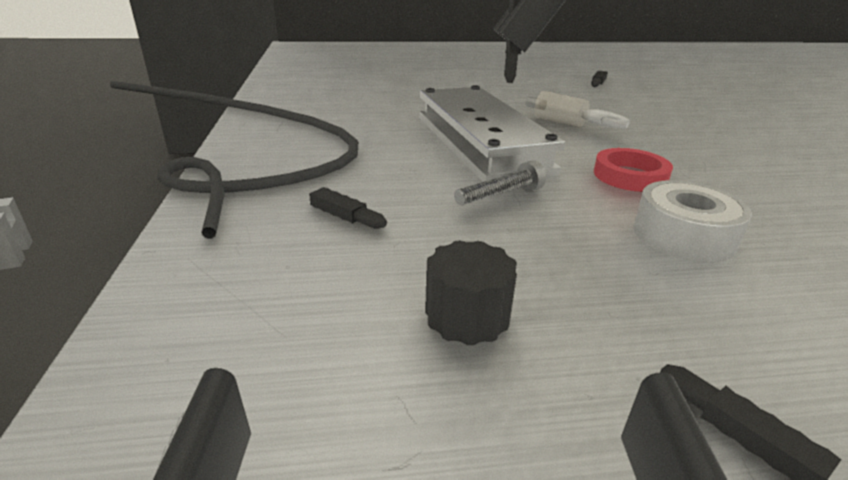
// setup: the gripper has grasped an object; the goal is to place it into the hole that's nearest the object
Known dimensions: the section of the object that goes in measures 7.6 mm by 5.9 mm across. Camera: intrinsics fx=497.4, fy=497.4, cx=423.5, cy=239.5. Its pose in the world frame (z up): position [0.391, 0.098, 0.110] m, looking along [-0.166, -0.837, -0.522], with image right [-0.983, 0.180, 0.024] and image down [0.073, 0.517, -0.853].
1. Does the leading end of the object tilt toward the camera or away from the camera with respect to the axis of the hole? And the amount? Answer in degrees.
Toward, 7°
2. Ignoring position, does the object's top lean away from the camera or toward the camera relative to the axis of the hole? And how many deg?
Away, 7°
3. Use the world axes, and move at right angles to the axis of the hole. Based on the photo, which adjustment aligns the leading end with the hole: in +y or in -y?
+y
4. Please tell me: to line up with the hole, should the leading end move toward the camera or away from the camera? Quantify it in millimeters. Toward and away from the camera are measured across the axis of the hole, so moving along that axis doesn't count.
Toward, 4.4 mm
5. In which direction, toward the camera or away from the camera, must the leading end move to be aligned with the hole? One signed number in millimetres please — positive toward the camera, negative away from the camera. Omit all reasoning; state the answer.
+4.4
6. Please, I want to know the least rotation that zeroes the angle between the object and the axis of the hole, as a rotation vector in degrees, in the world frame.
[-7, 1, 0]
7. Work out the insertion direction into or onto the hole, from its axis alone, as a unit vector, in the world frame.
[0.00, 0.00, -1.00]
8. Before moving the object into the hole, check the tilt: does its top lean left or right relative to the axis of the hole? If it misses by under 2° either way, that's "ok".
ok
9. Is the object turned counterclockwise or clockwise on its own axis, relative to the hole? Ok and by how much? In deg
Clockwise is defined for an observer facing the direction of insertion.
Can't tell exactly from this view: probably between 38° clockwise and 5° clockwise. I'd look again from closer, or from another side.
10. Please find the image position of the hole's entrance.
[496, 129]
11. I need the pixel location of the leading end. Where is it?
[510, 82]
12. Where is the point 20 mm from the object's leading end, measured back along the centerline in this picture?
[514, 42]
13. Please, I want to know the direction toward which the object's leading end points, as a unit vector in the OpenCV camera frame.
[-0.03, 0.91, 0.41]
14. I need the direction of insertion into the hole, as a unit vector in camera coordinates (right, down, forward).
[-0.02, 0.85, 0.52]
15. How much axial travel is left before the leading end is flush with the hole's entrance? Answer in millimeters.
24.7 mm
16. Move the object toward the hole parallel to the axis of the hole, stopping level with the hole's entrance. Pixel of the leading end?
[505, 127]
